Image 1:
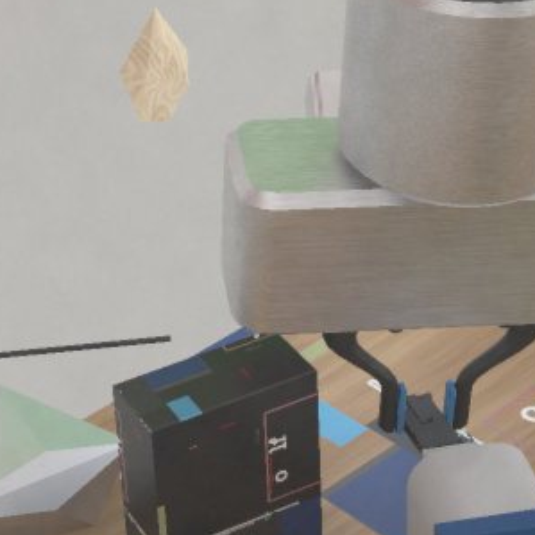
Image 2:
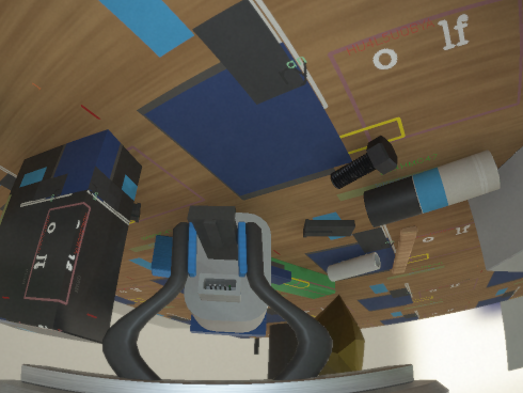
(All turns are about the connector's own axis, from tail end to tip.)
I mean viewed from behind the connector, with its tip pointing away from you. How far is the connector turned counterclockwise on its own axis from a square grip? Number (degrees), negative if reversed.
-8.0
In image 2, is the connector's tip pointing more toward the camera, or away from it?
away
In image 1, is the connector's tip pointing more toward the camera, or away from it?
toward
